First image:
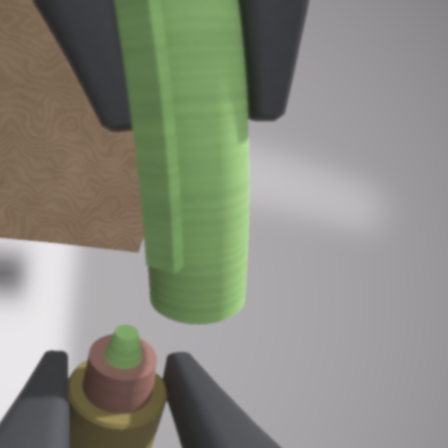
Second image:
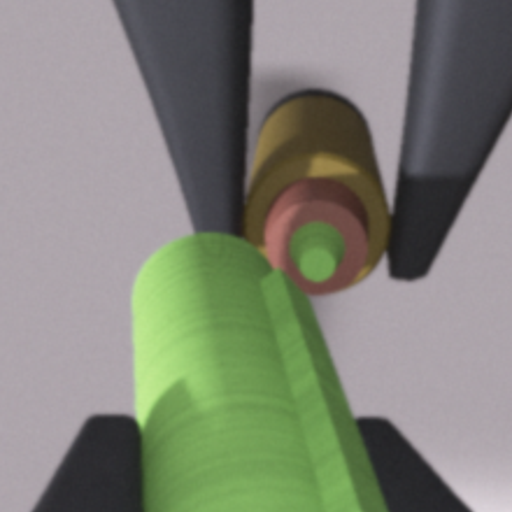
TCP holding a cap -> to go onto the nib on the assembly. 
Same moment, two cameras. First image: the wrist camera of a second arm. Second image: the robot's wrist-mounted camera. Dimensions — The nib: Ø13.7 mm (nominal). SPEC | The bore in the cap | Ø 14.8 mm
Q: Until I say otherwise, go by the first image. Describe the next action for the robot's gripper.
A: Tilt the cap's rear end 12 deg right, pivoting on its leading end. Shift the cap 11 mm left and 7 mm towards the camera. Then slide it straight on.
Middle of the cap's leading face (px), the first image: [197, 297]
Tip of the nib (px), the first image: [126, 331]
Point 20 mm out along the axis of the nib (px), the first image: [142, 225]
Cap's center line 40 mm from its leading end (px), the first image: [184, 55]
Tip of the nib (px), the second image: [317, 264]
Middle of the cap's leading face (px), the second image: [206, 299]
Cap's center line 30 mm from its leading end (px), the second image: [235, 459]
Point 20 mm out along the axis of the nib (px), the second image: [318, 338]
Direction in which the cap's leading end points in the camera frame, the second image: [-0.01, -0.46, 0.89]
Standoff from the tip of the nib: 5 mm
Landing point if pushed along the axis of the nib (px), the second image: [211, 281]
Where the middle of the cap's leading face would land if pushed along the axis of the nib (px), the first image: [191, 321]
